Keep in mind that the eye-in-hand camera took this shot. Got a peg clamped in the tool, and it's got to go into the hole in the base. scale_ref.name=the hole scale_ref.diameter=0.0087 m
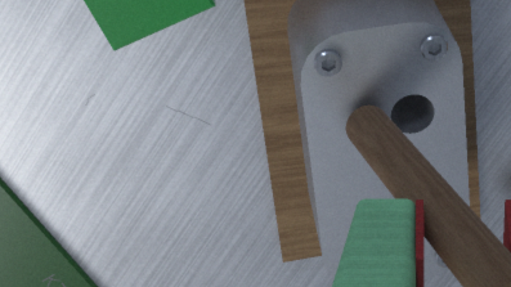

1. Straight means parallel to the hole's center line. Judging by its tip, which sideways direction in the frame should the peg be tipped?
Right
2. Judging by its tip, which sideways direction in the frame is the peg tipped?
Left
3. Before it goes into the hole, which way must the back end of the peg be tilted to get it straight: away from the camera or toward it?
The back end must be tilted 5° away from the camera.
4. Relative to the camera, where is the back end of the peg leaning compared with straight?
Toward the camera
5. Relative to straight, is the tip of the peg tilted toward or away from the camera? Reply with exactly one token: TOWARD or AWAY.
AWAY
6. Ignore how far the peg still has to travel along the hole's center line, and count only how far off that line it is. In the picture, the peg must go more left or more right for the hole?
More right
